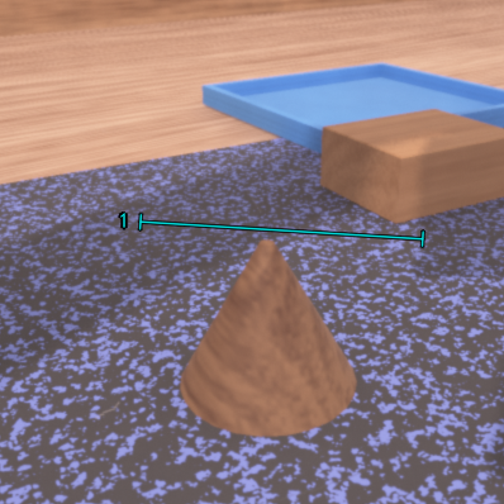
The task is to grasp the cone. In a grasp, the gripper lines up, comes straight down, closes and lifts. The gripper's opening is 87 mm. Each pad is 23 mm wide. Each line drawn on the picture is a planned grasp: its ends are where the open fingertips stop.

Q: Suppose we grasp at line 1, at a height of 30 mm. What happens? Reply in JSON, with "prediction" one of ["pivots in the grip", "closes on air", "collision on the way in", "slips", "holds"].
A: {"prediction": "closes on air"}
